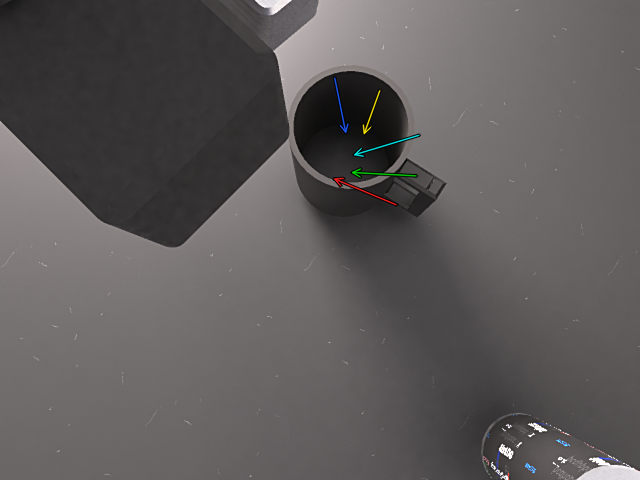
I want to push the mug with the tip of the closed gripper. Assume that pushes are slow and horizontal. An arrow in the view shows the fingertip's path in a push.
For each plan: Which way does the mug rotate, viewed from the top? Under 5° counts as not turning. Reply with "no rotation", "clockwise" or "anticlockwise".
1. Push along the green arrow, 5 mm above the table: no rotation
